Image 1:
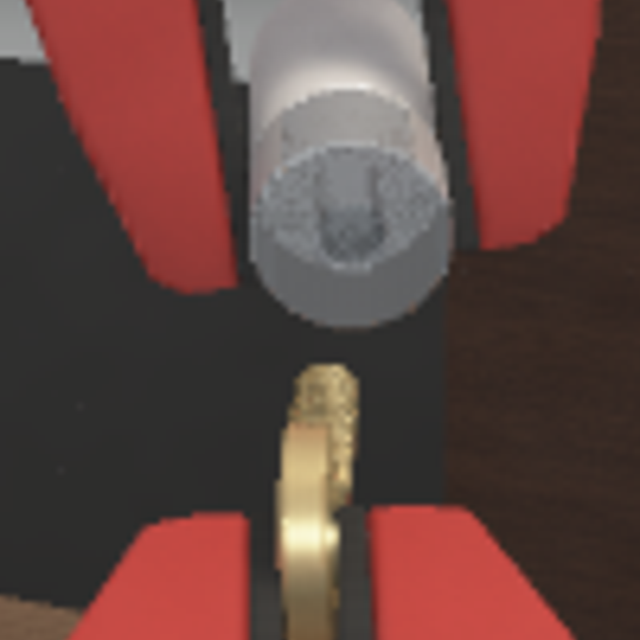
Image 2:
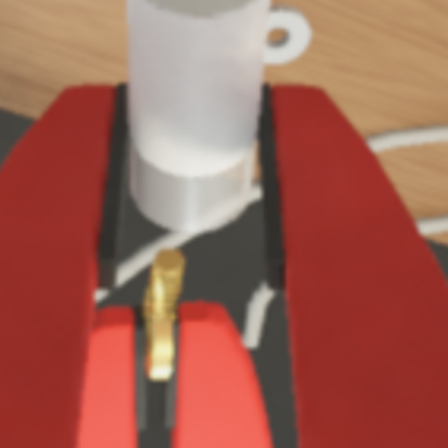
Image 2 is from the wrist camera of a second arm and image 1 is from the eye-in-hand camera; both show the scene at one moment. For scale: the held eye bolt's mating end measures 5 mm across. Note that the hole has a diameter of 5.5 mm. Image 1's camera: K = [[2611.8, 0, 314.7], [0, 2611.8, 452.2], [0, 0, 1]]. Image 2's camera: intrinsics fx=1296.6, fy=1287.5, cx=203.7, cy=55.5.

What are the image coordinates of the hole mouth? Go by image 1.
(351, 238)
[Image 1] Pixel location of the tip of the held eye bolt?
(327, 391)
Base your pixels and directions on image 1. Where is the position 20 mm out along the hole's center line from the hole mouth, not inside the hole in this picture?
(359, 339)
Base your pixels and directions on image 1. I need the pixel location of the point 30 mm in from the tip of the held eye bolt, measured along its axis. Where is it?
(303, 592)
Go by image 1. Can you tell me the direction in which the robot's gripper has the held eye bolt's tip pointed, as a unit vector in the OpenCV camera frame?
[0.06, -0.47, 0.88]
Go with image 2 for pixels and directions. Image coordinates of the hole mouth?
(190, 183)
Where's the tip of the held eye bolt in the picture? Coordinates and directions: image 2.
(168, 259)
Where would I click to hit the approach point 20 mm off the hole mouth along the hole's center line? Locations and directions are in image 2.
(187, 259)
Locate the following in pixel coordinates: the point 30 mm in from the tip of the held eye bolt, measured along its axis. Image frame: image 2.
(153, 353)
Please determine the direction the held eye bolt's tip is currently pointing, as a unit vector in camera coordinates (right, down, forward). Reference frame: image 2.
[0.11, -0.67, -0.74]
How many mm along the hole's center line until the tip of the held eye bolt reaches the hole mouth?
23.6 mm
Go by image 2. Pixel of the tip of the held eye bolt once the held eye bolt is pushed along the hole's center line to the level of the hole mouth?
(170, 170)
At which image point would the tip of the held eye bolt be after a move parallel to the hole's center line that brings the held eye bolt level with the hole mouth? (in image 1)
(320, 267)
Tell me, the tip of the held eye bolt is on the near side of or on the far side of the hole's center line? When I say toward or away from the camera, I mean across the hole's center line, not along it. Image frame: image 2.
Far side
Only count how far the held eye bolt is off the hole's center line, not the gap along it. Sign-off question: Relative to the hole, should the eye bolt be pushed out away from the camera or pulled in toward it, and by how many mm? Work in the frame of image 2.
In toward the camera, 2.2 mm
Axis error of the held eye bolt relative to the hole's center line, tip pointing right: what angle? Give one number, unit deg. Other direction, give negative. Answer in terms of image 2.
4
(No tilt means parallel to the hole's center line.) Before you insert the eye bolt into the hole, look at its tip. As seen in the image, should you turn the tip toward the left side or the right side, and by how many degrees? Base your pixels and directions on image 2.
The left side, 4 degrees
